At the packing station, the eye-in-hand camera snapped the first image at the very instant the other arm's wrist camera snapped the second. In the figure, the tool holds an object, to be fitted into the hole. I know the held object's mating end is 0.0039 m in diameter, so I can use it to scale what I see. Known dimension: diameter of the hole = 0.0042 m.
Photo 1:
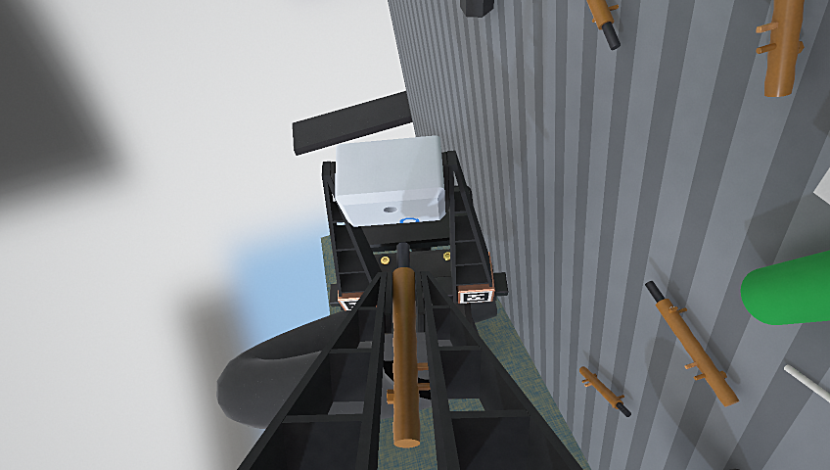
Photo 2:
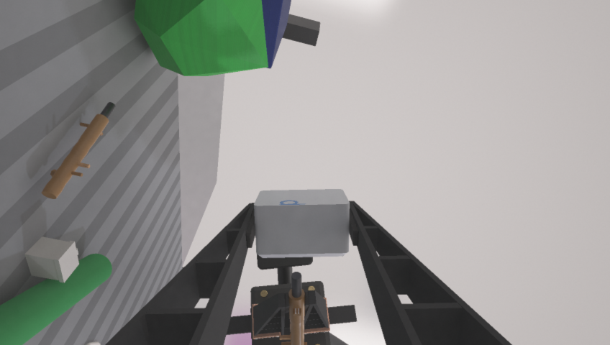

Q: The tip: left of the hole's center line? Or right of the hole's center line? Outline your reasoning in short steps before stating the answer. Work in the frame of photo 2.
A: Tip at (296, 275), hole at (303, 244)
Gap along the axis ≈ 10.6 mm
Pushed straight in, it lands at (295, 249)
Its miss has a component of 8.1 px left
Scale that way ≈ 2.66 px/mm
Offset = 8.1 / 2.66 = 3.0 mm
Answer: Left
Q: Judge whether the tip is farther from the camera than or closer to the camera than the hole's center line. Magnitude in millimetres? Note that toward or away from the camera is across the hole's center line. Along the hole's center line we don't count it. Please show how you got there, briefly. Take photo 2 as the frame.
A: Tip at (296, 275), hole at (303, 244)
Gap along the axis ≈ 10.6 mm
Pushed straight in, it lands at (295, 249)
Its miss has a component of 4.0 px closer to the camera
Scale that way ≈ 1.09 px/mm
Offset = 4.0 / 1.09 = 3.7 mm
Answer: 3.7 mm closer
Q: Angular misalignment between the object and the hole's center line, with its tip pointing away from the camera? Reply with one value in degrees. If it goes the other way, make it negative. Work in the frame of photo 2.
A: -21
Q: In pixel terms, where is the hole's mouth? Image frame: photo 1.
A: (390, 210)
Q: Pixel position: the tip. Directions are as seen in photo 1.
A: (403, 246)
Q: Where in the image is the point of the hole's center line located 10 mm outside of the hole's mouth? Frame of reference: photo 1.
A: (391, 240)
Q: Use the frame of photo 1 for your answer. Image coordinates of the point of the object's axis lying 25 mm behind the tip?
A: (404, 317)
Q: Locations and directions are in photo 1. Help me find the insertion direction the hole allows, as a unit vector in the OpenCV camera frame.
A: [-0.04, -0.93, 0.36]
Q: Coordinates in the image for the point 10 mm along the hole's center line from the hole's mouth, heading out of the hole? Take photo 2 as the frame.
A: (304, 269)
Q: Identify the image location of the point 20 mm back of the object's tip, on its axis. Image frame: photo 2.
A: (296, 308)
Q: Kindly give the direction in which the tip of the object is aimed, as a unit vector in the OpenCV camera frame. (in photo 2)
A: [0.00, -0.85, -0.53]
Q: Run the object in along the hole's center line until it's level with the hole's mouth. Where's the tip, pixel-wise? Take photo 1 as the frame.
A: (401, 214)
